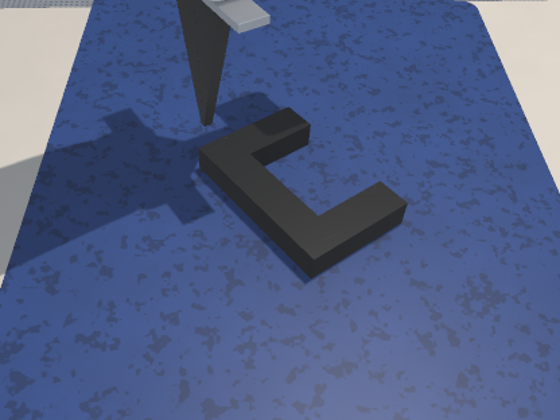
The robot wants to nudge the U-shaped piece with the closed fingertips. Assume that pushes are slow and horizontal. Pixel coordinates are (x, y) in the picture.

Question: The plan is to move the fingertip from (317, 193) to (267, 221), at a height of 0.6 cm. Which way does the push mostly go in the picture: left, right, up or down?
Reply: left

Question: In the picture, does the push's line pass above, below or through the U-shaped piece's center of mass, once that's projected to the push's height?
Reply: Below it

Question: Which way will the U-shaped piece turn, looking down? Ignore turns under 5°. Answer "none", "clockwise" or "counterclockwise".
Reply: clockwise
